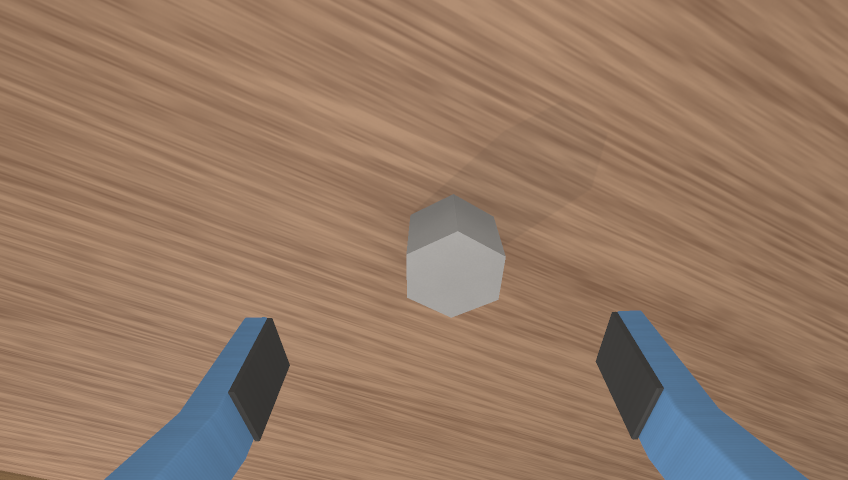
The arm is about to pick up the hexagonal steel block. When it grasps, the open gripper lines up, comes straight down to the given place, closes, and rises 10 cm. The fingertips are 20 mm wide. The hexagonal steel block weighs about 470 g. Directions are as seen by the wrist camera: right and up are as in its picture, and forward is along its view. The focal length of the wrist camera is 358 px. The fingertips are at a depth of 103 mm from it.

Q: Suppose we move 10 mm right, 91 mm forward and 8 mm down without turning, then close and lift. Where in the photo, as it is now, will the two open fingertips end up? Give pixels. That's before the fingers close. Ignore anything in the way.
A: (367, 309) and (537, 306)

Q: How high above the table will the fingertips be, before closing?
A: 22 mm

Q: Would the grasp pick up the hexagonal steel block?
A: No.
